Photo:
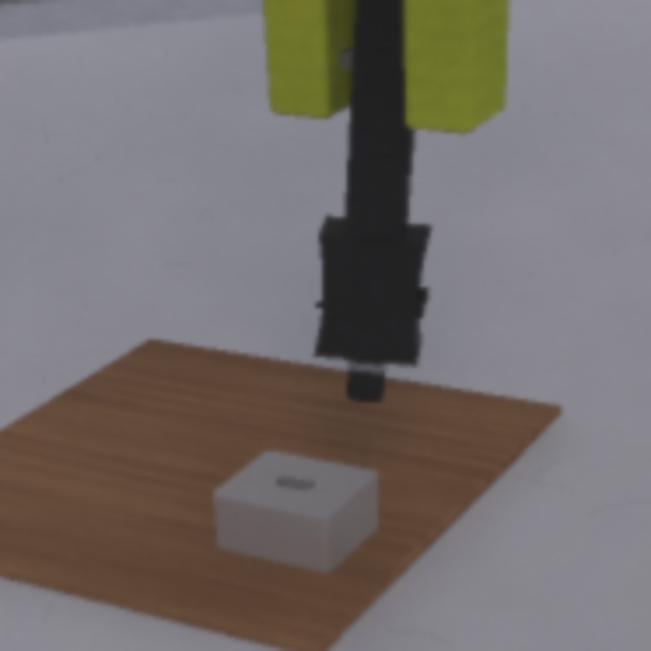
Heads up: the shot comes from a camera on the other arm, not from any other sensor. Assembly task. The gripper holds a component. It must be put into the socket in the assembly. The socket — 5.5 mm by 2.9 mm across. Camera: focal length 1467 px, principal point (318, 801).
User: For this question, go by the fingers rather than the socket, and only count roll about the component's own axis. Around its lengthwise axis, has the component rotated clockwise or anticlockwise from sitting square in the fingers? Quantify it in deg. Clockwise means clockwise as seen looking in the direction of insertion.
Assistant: Hard to tell from this view: probably between 6 deg anticlockwise and 50 deg anticlockwise. I'd look again from closer, or from another side.
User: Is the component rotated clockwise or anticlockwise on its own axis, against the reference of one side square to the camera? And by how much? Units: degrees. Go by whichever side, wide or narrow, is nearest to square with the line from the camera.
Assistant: Can't tell exactly from this view: somewhere between 12 deg clockwise and 32 deg anticlockwise. I'd look again from closer, or from another side.
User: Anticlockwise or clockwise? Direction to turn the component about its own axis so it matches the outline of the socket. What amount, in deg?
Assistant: Hard to tell from this view: probably between 57 deg clockwise and 13 deg clockwise. A closer look or another angle would help.
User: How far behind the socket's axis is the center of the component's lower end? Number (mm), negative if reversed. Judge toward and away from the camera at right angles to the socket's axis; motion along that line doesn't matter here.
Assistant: 8.8
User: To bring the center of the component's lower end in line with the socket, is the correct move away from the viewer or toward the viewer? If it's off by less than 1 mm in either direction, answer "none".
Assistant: toward
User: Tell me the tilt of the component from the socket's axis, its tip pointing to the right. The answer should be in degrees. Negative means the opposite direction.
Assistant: -5
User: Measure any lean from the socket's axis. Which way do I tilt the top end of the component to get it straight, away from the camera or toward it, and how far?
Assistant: Away from the camera, 3 degrees
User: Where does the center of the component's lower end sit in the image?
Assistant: (365, 398)
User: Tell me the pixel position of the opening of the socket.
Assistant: (295, 483)
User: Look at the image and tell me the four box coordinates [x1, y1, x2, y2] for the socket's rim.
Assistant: [276, 476, 314, 489]
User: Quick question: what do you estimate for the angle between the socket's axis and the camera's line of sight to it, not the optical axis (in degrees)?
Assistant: 64
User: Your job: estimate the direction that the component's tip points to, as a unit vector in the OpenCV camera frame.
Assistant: [-0.04, 0.76, 0.65]
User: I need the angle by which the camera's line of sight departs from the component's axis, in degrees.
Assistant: 65
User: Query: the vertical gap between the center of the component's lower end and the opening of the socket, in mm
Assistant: 7.7
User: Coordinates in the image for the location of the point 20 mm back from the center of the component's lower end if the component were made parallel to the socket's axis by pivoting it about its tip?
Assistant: (360, 248)
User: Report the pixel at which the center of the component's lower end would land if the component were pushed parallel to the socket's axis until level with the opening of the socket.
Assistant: (366, 451)
